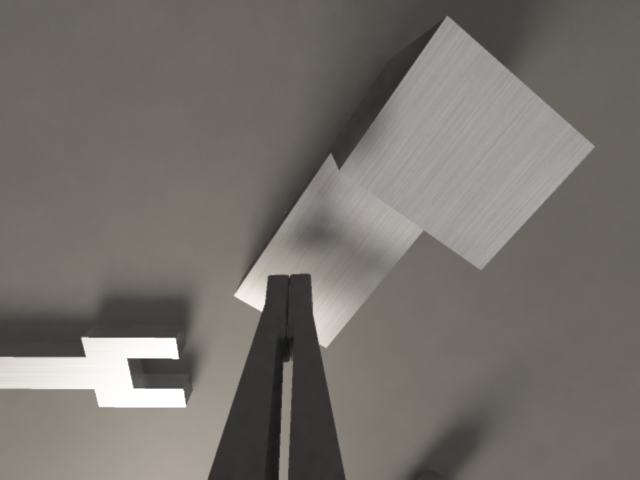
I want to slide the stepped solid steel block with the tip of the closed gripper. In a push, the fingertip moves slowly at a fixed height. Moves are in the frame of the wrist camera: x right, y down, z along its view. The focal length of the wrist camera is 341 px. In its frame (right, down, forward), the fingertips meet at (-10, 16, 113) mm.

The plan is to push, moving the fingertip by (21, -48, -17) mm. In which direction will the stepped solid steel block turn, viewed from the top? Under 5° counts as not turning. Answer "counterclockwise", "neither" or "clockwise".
clockwise

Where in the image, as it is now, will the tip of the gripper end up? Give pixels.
(360, 127)

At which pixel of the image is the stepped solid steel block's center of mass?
(387, 189)

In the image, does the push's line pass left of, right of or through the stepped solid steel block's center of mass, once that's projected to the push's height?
Left of it

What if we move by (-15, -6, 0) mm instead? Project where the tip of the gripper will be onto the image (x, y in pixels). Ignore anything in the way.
(246, 270)
